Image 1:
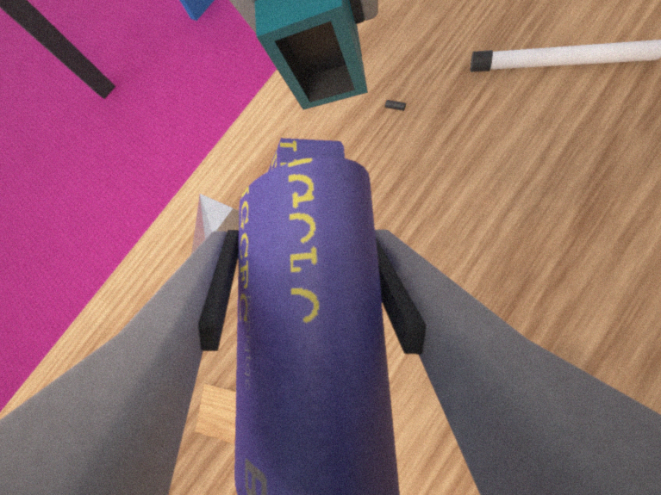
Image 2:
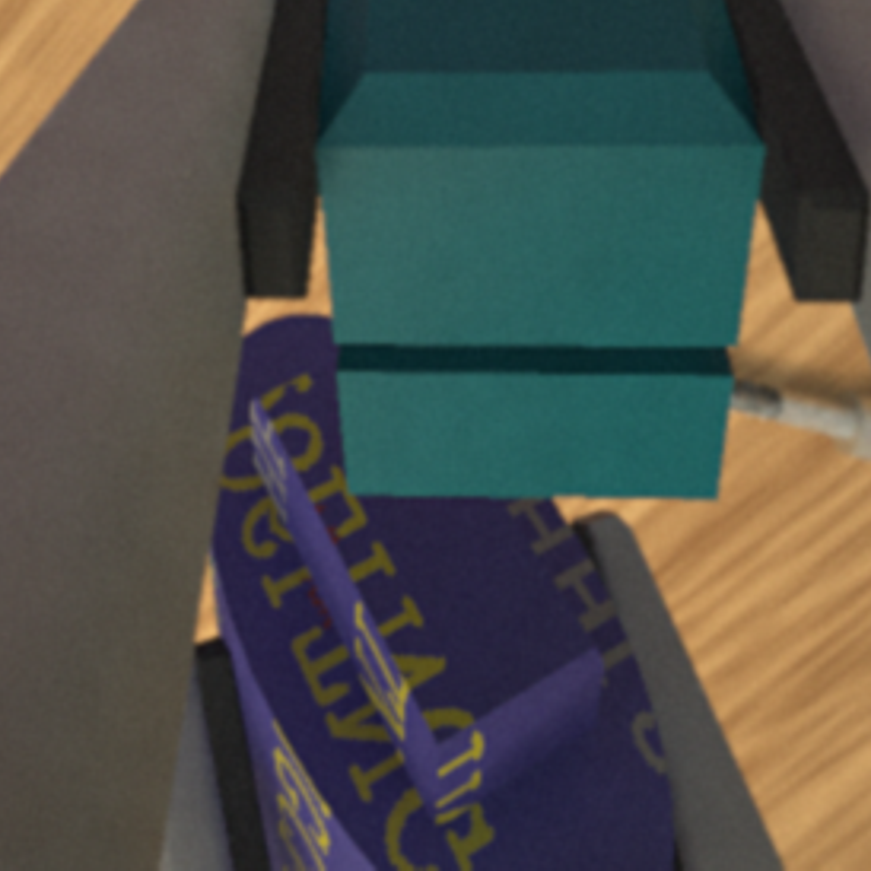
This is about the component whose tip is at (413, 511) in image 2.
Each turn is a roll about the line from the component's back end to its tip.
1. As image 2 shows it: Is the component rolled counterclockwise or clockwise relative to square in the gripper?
counterclockwise
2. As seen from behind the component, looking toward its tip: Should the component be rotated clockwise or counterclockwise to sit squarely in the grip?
counterclockwise
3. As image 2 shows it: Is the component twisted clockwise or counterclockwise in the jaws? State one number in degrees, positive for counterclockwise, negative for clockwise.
10
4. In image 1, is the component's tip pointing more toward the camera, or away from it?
away
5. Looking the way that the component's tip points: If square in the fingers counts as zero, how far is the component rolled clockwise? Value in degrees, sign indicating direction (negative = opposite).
10
